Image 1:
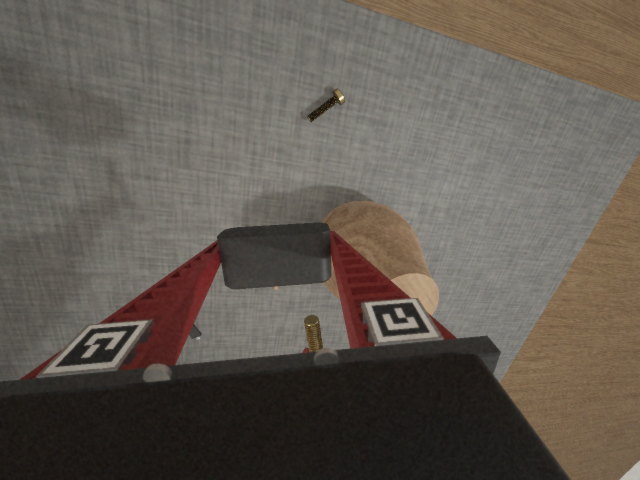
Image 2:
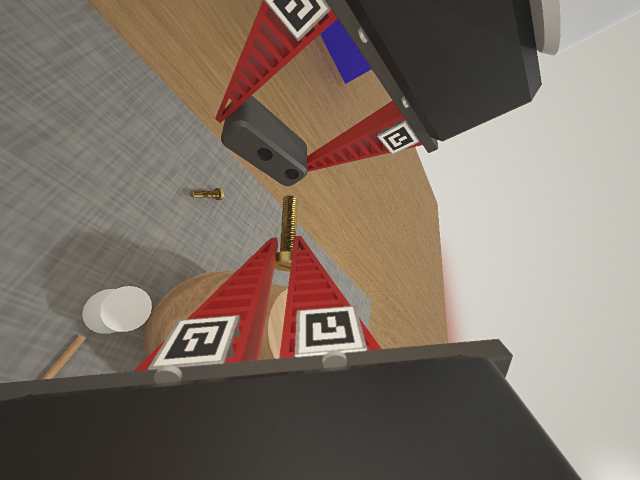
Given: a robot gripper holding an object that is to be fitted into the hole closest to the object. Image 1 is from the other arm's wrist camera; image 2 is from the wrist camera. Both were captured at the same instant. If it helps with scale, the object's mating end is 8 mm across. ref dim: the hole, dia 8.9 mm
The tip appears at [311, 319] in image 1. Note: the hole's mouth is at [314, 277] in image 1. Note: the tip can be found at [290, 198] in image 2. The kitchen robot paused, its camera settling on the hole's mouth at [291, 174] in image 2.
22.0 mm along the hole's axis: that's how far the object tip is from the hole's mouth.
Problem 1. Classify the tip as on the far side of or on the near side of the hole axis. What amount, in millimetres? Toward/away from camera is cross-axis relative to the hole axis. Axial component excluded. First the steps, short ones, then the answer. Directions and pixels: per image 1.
Image 1: tip at [311, 319], hole at [314, 277]
Image 2: tip at [290, 198], hole at [291, 174]
Let g be the gap along the axis, d the offset away from image 1's camera, and s the offset to the right in image 1
s ≈ -2.7 mm
In image 1 it looks 21.1 mm out along the axis: 0.91 g - 0.41 d = 21.1
In image 2 it looks 12.9 mm out along the axis: 0.7 g + 0.53 d + 0.48 s = 12.9
Solving: g = 22.1 mm, d = -2.4 mm
=> Near side, 2.4 mm
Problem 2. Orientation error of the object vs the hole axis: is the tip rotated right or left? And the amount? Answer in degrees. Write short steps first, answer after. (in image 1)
Tip at [311, 319]
20 mm back along its center line: [315, 348]
If it were straight, that would be at [313, 352]
The difference has a component of 2.6 px right
At about 1.86 px/mm, that's 2.6 / 1.86 = 1.4 mm
Its back end leans asin(1.4 / 20) = 4° that way, so its tip points left
=> Left, 4°
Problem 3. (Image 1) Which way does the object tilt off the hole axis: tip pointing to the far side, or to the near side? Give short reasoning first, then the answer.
Tip at [311, 319]
20 mm back along its center line: [315, 348]
If it were straight, that would be at [313, 352]
The difference has a component of 2.9 px to the far side
At about 1.24 px/mm, that's 2.9 / 1.24 = 2.3 mm
Its back end leans asin(2.3 / 20) = 7° that way, so its tip points to the near side
=> Near side
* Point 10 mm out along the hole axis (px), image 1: [315, 296]
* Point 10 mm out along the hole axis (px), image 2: [291, 186]
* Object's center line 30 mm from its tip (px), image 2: [287, 248]
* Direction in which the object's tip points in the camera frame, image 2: [-0.01, -0.92, 0.40]
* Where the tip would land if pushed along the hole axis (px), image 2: [290, 169]
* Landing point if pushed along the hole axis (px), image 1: [308, 280]
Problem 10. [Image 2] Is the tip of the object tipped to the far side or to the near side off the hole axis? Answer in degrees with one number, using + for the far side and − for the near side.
-8
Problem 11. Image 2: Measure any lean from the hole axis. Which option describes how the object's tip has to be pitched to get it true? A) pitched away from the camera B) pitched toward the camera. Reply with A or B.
A
